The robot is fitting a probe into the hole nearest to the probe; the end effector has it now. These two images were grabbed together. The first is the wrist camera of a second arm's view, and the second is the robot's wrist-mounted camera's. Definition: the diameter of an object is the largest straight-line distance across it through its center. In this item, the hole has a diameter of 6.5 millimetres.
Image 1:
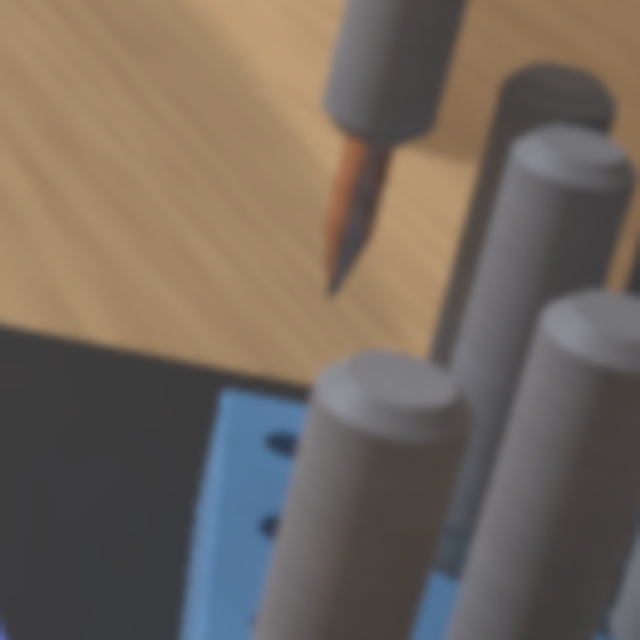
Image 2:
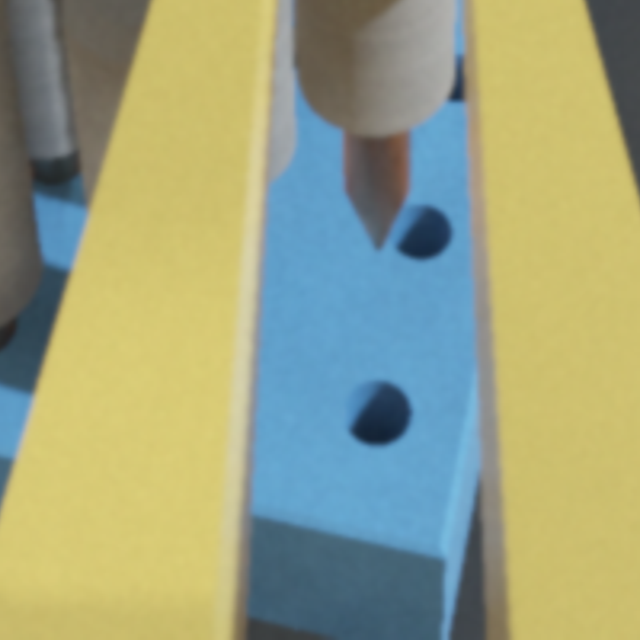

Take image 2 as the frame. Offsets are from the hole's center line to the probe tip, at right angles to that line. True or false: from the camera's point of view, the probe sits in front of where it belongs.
False

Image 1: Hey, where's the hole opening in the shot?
(290, 445)

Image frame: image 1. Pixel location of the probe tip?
(331, 297)

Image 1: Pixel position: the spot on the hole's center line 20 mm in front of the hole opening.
(325, 303)

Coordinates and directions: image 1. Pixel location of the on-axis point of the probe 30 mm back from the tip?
(391, 59)

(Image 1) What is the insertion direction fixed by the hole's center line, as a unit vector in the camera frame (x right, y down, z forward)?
[-0.12, 0.88, 0.47]

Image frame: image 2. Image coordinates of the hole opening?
(377, 412)

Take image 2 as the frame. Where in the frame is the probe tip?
(378, 246)

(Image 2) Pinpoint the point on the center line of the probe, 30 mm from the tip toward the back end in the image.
(374, 13)

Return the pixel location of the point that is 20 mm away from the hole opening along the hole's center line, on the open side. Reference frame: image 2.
(377, 280)

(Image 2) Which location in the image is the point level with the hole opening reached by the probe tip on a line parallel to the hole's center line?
(378, 391)

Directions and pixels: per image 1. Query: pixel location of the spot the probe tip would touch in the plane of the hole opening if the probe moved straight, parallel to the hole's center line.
(292, 454)
